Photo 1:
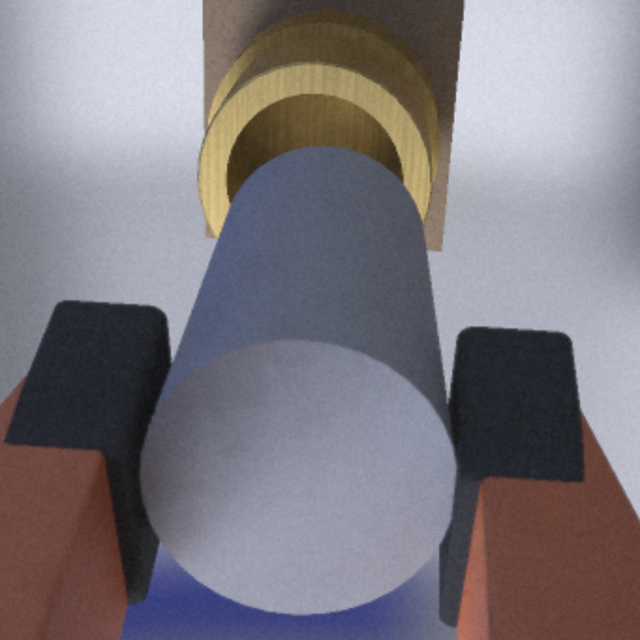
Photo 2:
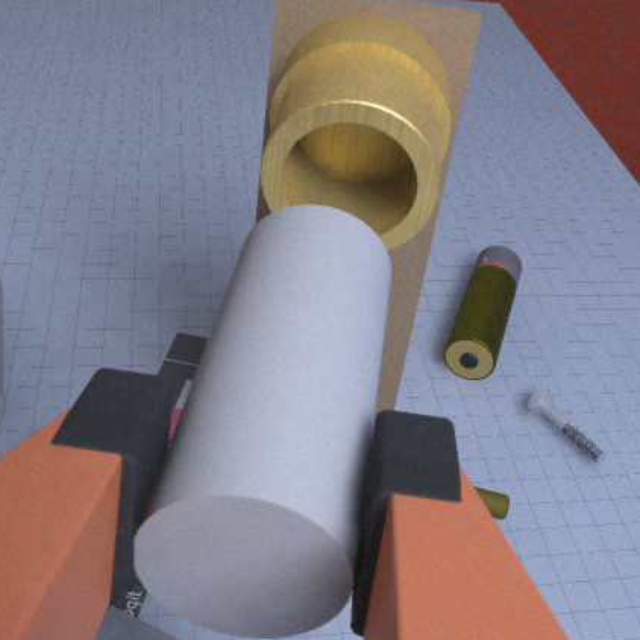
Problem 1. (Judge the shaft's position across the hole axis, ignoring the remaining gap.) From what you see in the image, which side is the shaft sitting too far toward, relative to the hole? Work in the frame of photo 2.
The left
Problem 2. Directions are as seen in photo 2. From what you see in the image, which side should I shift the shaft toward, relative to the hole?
The right
